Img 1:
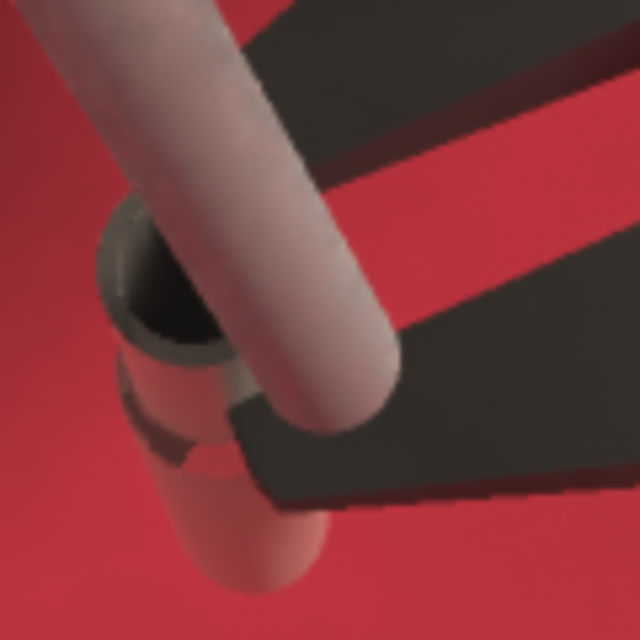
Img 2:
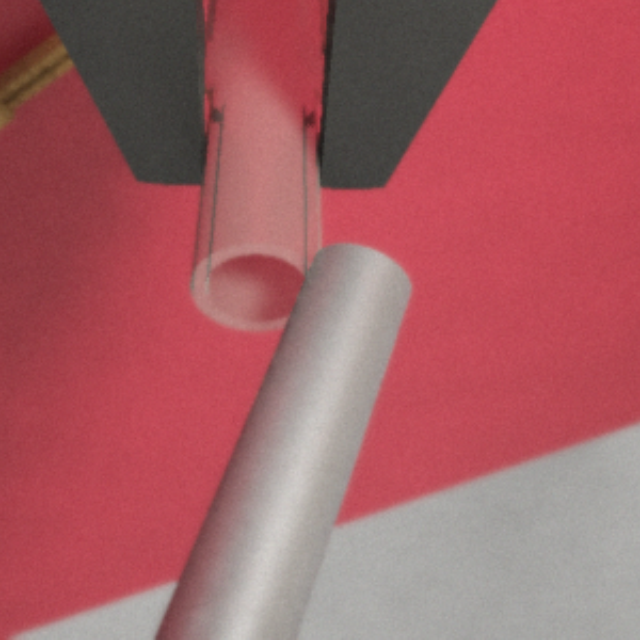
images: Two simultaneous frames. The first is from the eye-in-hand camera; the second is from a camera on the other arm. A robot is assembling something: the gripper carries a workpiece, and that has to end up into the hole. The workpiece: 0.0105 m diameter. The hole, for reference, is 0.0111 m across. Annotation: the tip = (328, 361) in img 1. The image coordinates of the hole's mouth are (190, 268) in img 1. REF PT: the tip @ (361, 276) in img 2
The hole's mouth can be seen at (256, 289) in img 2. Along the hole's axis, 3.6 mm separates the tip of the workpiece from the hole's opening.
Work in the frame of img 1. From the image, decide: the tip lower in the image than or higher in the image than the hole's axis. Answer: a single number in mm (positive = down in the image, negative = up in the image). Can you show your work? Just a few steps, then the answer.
Tip at (328, 361), hole at (190, 268)
Gap along the axis ≈ 3.6 mm
Pushed straight in, it lands at (329, 371)
Its miss has a component of 108.4 px down in the image
Scale that way ≈ 13.98 px/mm
Offset = 108.4 / 13.98 = 7.8 mm
=> 7.8
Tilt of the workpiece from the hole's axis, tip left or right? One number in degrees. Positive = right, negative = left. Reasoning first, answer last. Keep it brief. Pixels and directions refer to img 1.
Tip at (328, 361)
30 mm back along its center line: (203, 150)
If it were straight, that would be at (323, 265)
The difference has a component of 111.5 px left
At about 15.78 px/mm, that's 111.5 / 15.78 = 7.1 mm
Its rear end leans asin(7.1 / 30) = 14° that way, so its tip points right
=> 14
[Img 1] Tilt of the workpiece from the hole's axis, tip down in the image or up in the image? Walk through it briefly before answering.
Tip at (328, 361)
30 mm back along its center line: (203, 150)
If it were straight, that would be at (323, 265)
The difference has a component of 127.7 px up in the image
At about 16.05 px/mm, that's 127.7 / 16.05 = 8.0 mm
Its rear end leans asin(8.0 / 30) = 15° that way, so its tip points down in the image
=> down
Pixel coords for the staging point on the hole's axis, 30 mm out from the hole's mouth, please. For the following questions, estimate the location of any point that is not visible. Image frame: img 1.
(164, 161)
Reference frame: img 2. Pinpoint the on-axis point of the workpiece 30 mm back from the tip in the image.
(254, 562)
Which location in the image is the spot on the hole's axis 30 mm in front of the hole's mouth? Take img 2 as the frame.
(246, 558)
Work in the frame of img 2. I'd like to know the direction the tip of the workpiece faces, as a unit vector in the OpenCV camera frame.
[0.34, -0.69, 0.64]
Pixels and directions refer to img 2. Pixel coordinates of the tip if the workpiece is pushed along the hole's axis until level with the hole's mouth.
(359, 251)
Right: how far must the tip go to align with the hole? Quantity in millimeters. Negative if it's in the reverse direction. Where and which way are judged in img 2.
-11.0
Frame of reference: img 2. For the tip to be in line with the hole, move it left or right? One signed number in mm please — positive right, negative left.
-11.0
